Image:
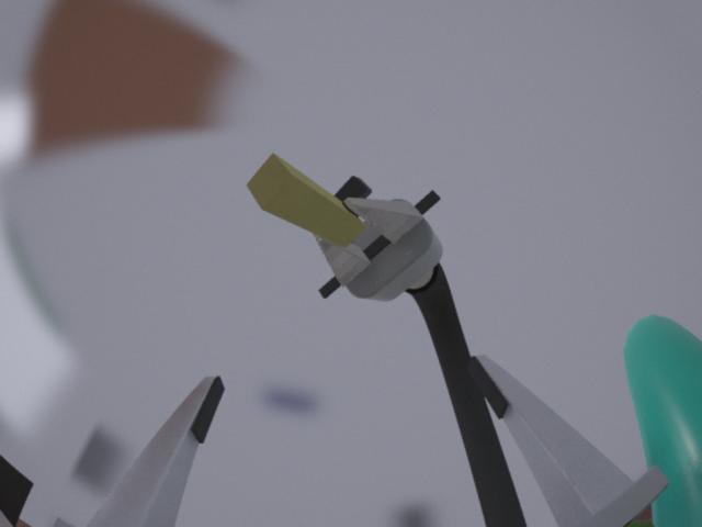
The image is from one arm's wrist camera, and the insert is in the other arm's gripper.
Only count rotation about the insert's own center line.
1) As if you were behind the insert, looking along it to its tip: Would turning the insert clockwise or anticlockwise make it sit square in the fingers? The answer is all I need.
Anticlockwise
